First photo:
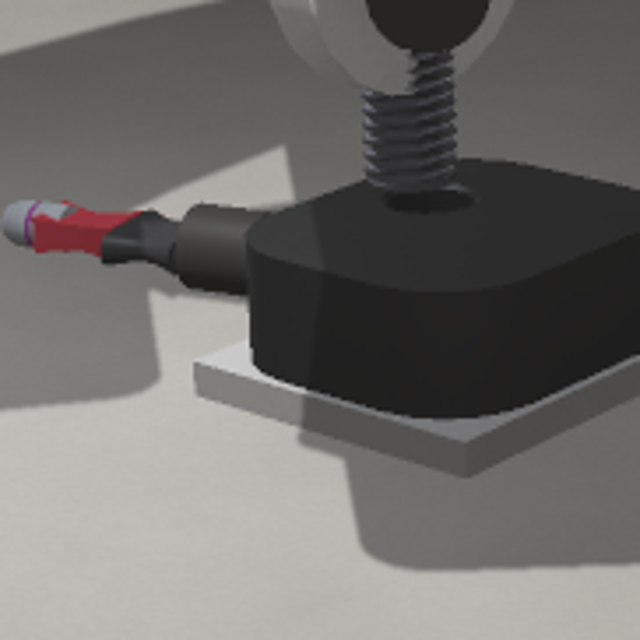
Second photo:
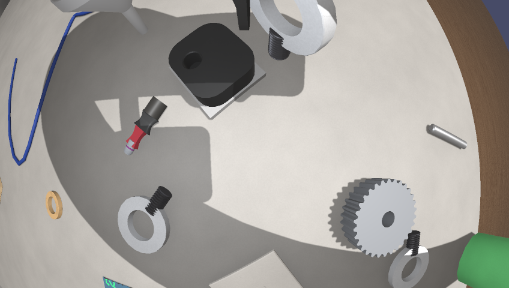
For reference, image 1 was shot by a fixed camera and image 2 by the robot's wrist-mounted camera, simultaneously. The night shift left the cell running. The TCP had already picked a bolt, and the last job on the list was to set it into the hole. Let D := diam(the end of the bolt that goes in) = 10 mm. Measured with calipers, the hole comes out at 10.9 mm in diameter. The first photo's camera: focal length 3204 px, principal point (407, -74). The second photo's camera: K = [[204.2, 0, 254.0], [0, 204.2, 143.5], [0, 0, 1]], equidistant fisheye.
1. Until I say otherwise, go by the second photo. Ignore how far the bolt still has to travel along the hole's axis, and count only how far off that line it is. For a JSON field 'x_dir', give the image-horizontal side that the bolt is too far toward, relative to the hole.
right

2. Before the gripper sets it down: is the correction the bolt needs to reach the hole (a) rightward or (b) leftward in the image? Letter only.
b

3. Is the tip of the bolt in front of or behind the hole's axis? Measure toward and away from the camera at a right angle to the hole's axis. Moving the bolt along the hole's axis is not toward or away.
in front

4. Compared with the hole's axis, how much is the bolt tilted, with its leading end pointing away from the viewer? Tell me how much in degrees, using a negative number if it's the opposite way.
0.0

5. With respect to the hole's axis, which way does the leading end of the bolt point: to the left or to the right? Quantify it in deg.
0.0 degrees
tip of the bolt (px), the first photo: (411, 179)
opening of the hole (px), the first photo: (429, 198)
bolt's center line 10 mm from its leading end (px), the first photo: (408, 88)
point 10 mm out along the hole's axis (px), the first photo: (427, 117)
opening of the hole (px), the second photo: (192, 60)
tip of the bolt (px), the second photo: (279, 51)
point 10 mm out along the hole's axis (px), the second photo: (186, 50)
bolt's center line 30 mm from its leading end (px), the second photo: (286, 3)
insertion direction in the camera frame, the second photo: [0.02, 0.13, 0.99]
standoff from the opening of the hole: 16.7 mm
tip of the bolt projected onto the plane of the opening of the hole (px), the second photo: (276, 69)
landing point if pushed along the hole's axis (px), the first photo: (417, 330)

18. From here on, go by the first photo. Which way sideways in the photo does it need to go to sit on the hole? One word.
right

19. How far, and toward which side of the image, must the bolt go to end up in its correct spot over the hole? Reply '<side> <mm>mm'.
right 2.0mm
